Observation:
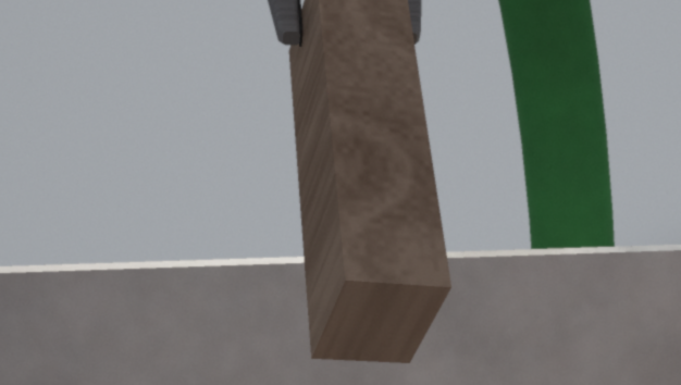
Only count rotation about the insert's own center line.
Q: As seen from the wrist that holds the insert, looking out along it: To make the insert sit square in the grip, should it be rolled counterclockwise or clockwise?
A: clockwise
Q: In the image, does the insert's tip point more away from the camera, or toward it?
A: toward
